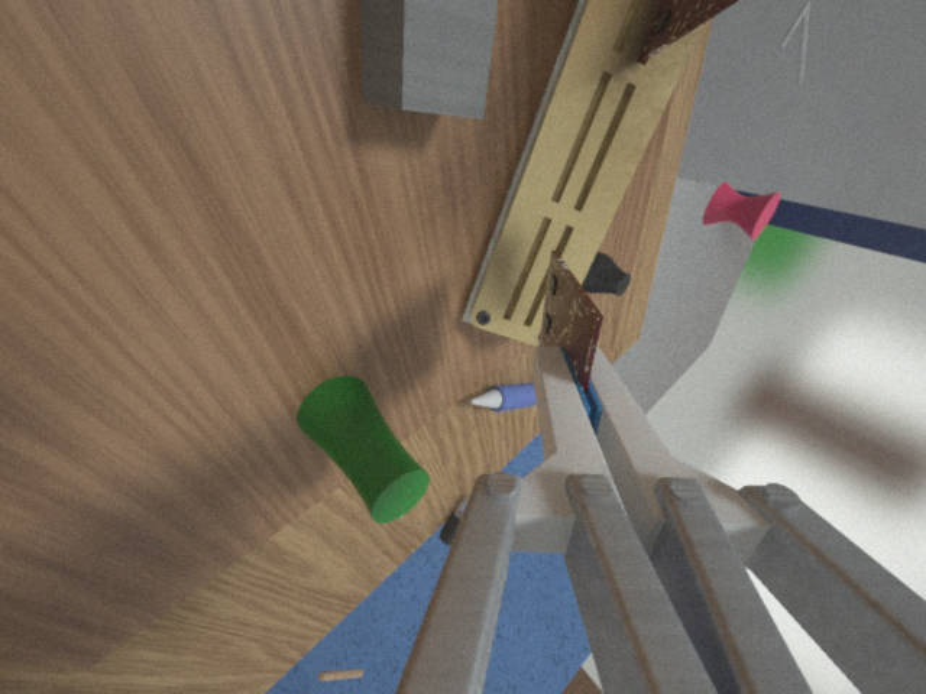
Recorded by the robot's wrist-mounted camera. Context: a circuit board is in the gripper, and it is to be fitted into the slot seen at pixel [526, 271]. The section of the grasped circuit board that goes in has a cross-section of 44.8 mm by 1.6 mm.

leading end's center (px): (545, 309)
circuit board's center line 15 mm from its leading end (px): (552, 327)
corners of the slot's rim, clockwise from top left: (544, 216), (552, 219), (510, 320), (502, 318)
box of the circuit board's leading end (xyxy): [536, 251, 555, 360]
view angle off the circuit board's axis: 25°
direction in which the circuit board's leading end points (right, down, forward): [0.03, -0.48, 0.87]
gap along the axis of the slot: 29.1 mm
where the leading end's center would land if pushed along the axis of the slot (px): (528, 290)
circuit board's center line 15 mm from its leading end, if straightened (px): (556, 322)
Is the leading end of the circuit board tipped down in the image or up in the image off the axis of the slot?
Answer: up
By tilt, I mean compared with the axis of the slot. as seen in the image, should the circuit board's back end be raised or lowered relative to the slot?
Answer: it should be raised.
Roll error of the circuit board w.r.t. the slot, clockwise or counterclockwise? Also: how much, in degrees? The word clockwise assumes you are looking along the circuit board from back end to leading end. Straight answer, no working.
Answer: 18° counterclockwise
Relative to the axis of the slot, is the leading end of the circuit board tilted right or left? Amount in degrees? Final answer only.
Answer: 5° right
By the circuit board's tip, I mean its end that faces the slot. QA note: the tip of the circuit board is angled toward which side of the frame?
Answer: Right
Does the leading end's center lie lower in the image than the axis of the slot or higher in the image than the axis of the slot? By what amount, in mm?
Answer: 8.8 mm lower
